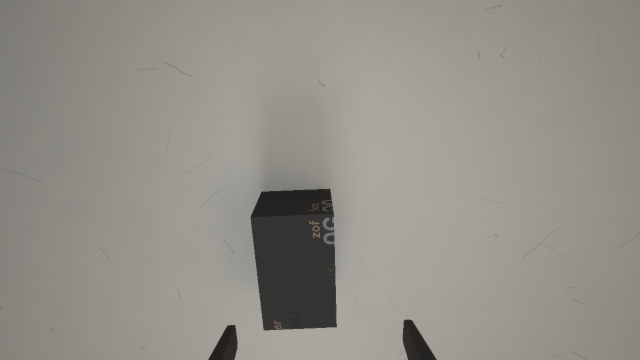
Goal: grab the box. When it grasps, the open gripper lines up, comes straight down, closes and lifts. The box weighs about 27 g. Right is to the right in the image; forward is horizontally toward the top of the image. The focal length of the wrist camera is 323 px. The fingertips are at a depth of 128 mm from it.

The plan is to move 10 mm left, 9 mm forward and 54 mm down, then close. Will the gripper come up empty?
No
